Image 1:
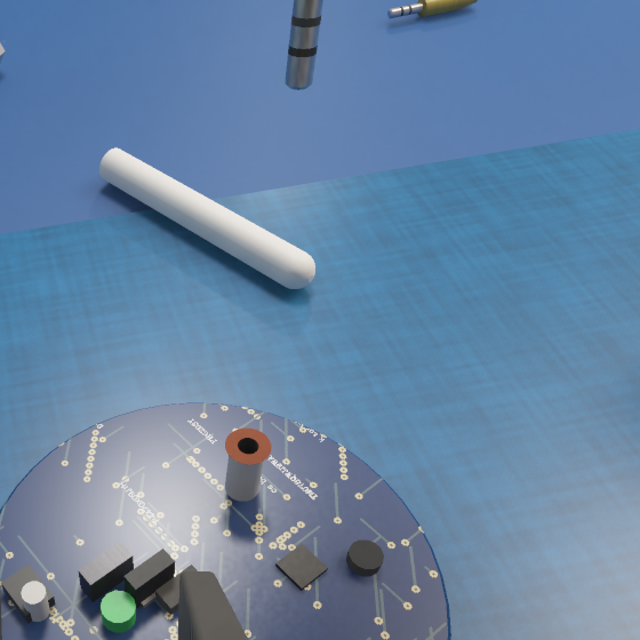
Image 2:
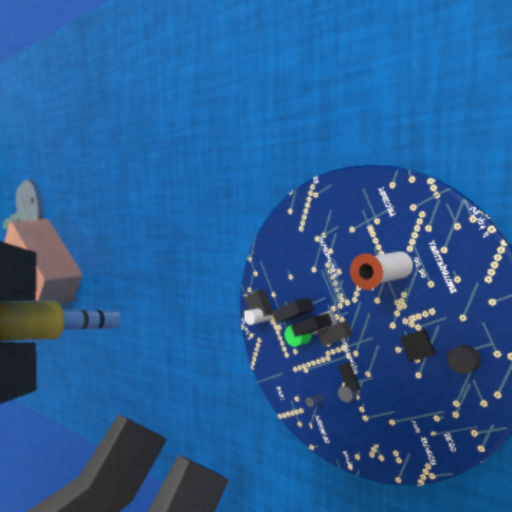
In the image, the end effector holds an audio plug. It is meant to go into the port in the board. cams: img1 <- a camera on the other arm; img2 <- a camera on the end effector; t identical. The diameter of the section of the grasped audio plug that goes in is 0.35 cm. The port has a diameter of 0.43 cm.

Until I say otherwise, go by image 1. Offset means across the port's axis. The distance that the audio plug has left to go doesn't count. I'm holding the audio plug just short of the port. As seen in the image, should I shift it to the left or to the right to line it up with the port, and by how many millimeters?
To the right, 0.7 mm
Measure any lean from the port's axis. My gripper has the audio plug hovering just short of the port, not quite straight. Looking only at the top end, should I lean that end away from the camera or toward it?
Toward the camera.
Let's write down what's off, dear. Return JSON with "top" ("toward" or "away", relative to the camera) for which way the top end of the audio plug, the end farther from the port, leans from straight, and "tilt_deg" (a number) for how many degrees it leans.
{"top": "away", "tilt_deg": 9}
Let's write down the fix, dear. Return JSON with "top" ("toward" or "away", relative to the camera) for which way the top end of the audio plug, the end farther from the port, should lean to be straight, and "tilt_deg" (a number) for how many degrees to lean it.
{"top": "toward", "tilt_deg": 9}
